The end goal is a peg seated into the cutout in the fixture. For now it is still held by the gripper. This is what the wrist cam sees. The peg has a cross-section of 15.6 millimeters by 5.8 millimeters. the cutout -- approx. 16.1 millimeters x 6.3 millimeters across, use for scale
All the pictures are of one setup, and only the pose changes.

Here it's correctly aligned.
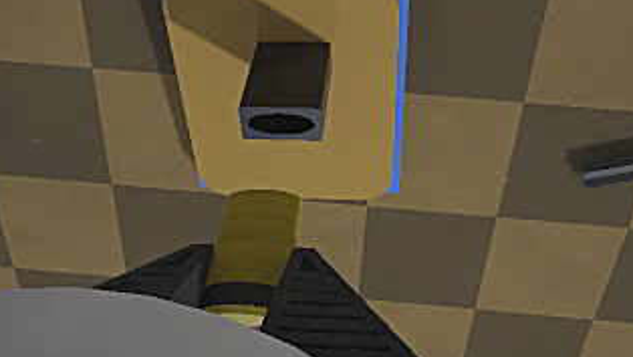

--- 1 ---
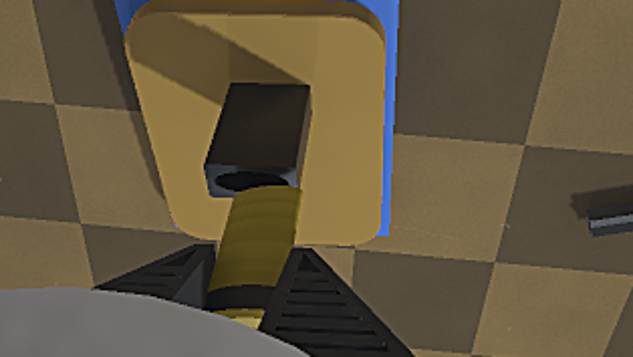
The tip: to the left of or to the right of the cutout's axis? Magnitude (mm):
Right, 4.0 mm
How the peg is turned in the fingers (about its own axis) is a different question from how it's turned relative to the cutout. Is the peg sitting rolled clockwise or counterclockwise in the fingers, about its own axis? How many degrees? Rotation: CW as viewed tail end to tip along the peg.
Counterclockwise, 15°
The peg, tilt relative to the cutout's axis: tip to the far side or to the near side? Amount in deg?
Near side, 4°
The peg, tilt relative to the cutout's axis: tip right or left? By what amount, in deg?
Right, 1°
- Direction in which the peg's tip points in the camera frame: [0.11, -0.73, 0.68]
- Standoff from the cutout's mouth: 2.6 mm

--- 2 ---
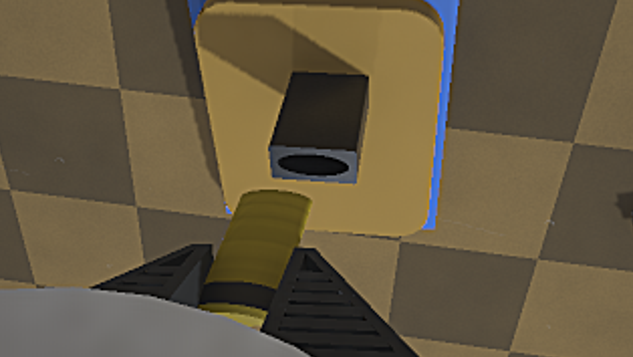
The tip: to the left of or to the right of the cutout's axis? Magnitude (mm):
Left, 5.7 mm
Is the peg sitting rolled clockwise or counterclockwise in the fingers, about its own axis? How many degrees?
Counterclockwise, 5°
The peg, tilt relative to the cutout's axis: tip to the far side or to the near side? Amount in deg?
Near side, 1°
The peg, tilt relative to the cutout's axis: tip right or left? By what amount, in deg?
Right, 4°
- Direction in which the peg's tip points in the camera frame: [0.19, -0.67, 0.72]
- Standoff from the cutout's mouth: 11.3 mm

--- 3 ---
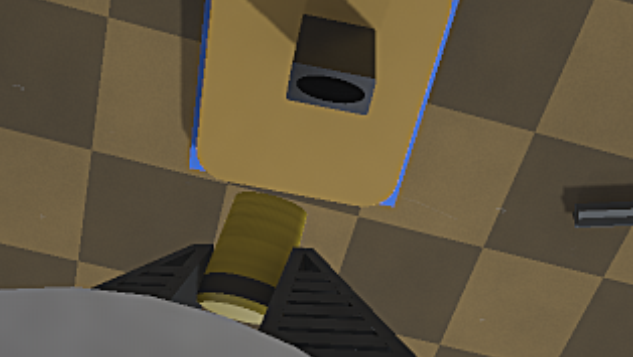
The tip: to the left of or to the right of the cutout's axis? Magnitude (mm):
Left, 8.8 mm
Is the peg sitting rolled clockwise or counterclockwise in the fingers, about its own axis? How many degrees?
Clockwise, 15°
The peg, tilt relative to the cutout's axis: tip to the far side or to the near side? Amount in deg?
Near side, 2°
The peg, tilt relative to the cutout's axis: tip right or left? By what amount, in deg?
Right, 4°
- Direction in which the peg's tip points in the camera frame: [0.12, -0.58, 0.80]
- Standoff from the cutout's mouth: 24.4 mm

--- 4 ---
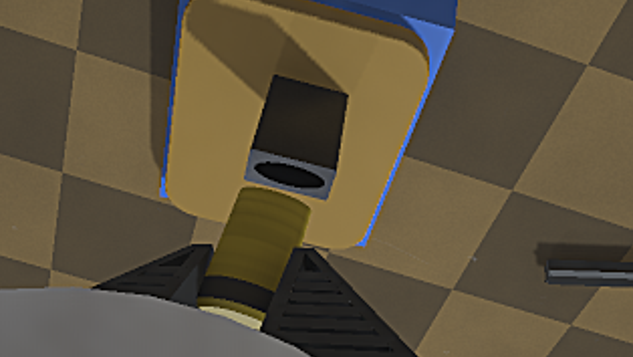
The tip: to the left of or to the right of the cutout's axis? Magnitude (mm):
Left, 1.5 mm
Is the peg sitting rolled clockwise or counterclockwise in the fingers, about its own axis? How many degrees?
Clockwise, 16°
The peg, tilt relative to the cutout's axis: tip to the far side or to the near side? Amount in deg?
0°
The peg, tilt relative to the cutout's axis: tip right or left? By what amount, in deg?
Right, 4°
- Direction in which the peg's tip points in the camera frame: [0.17, -0.65, 0.74]
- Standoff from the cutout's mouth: 9.1 mm

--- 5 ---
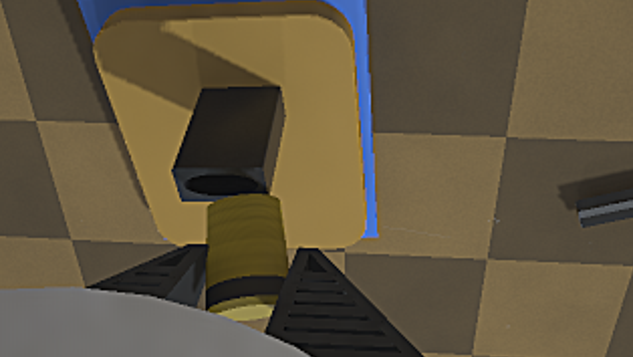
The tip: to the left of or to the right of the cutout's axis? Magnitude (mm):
Right, 5.5 mm
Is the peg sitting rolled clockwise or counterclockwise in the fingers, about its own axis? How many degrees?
Counterclockwise, 1°
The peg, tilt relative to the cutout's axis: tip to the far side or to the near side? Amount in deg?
Far side, 10°
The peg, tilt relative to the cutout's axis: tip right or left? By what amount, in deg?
Left, 10°
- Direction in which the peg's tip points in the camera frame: [-0.14, -0.58, 0.80]
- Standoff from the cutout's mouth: 1.6 mm

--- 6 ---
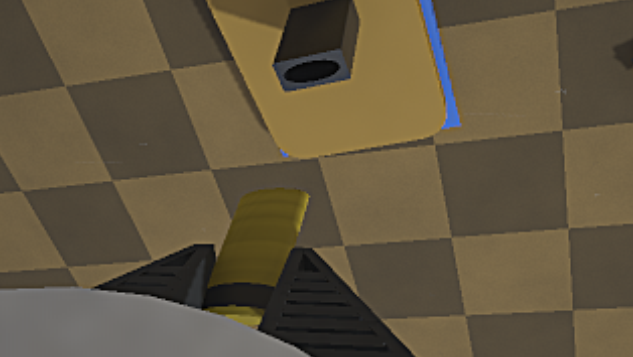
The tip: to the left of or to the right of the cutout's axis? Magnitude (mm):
Left, 1.3 mm
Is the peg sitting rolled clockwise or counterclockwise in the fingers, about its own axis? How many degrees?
Counterclockwise, 16°
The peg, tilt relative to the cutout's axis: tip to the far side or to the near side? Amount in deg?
Near side, 2°
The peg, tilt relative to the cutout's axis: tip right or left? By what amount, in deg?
Right, 4°
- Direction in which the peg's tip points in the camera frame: [0.18, -0.69, 0.70]
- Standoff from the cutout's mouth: 51.4 mm

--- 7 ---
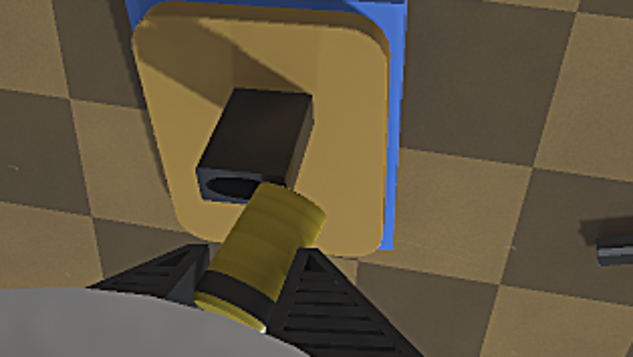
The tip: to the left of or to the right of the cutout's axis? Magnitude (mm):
Right, 11.1 mm
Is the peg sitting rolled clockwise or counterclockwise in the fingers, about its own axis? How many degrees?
Clockwise, 20°
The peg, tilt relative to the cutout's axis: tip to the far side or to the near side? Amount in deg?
Near side, 4°
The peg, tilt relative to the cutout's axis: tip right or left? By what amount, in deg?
Right, 9°
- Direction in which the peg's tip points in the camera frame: [0.34, -0.65, 0.68]
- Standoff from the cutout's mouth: 1.2 mm
